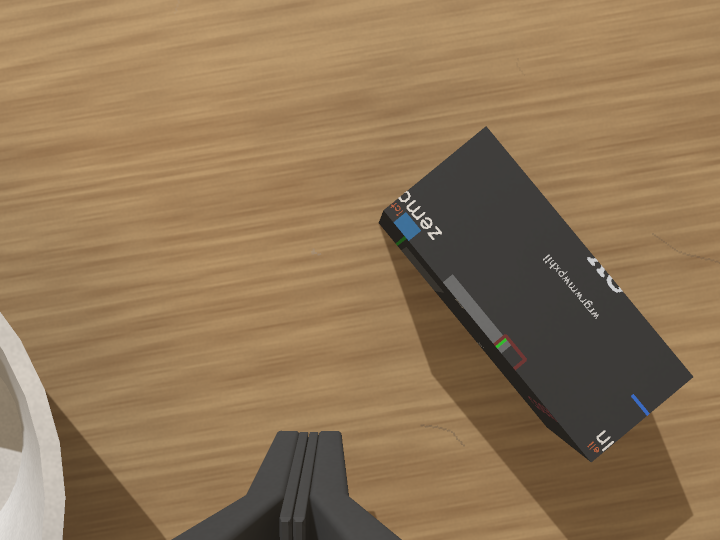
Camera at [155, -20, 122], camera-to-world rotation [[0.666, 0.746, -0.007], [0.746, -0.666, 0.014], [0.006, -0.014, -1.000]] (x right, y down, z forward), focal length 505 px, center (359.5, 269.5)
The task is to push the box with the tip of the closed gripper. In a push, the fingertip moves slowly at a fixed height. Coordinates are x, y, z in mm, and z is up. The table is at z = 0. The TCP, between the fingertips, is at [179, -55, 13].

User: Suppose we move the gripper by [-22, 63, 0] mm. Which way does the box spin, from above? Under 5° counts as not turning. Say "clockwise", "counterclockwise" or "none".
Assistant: clockwise

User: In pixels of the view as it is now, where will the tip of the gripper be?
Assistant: [456, 200]

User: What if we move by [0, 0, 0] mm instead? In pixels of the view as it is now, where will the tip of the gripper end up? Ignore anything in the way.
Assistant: [311, 468]
